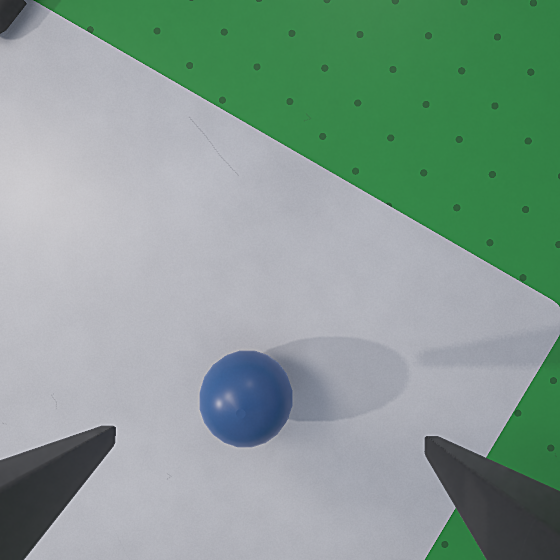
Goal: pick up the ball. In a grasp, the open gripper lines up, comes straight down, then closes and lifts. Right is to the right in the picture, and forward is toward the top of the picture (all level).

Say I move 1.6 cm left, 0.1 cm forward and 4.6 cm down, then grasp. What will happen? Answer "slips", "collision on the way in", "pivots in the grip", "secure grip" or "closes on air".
secure grip

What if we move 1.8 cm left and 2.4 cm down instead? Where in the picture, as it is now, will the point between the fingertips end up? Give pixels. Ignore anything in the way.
[226, 413]

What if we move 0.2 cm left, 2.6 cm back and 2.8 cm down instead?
[267, 473]

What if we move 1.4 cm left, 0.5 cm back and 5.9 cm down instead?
[245, 398]

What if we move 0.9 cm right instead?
[297, 439]
